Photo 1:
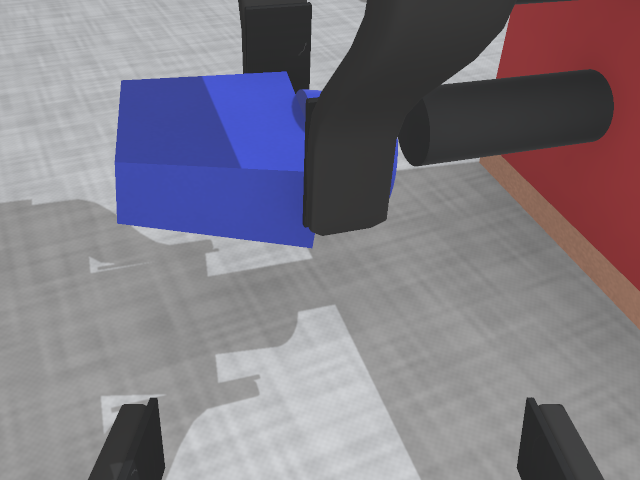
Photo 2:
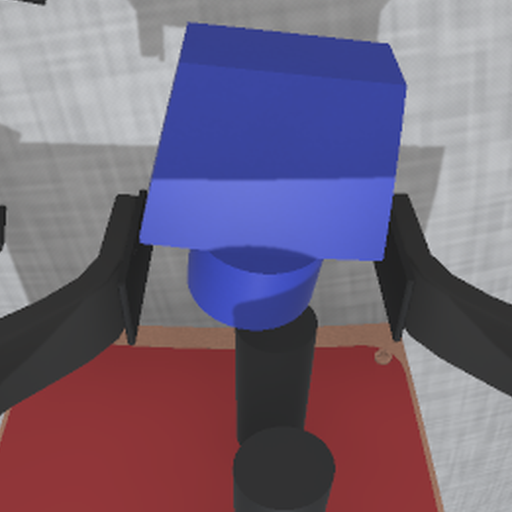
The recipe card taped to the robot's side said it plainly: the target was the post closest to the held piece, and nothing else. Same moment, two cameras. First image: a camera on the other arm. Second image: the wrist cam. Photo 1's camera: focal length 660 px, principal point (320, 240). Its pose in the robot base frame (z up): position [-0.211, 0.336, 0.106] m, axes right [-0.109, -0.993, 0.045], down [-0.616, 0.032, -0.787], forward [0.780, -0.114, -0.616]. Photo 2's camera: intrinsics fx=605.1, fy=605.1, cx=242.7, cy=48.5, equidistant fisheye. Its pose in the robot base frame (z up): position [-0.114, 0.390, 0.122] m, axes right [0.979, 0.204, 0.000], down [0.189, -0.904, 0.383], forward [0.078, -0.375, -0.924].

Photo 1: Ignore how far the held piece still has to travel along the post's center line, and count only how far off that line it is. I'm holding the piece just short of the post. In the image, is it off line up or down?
down

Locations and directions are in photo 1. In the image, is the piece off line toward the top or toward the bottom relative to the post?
Toward the bottom

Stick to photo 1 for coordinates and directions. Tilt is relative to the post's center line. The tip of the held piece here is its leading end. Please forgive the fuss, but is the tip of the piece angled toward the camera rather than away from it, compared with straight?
Yes

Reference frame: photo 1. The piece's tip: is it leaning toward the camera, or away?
toward

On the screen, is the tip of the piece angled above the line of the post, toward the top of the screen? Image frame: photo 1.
No

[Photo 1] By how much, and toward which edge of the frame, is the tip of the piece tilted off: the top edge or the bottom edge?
9° toward the bottom edge

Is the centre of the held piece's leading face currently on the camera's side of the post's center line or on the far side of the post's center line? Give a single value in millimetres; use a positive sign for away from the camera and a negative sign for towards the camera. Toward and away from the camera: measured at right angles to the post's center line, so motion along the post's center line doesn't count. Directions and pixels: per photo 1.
-3.3
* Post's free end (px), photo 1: (412, 127)
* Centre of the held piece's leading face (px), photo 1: (376, 154)
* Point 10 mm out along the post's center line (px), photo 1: (368, 132)
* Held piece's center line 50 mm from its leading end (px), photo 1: (122, 147)
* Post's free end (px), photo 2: (276, 321)
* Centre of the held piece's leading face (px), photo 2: (250, 279)
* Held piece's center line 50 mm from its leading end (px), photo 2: (292, 55)
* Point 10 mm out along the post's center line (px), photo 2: (278, 287)
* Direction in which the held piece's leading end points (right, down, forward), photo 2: [-0.12, 0.87, 0.48]
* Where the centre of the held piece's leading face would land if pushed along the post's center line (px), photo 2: (250, 314)
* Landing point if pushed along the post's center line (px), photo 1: (421, 148)

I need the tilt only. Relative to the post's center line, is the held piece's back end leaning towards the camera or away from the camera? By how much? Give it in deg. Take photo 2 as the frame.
Towards, 6 deg

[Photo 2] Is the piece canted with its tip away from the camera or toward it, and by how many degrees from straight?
Tip away from the camera, 6°

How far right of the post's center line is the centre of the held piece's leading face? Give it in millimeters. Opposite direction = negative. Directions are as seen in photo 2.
-5.3

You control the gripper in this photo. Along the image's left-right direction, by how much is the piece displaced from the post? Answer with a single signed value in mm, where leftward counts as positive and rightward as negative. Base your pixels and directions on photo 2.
+5.3 mm
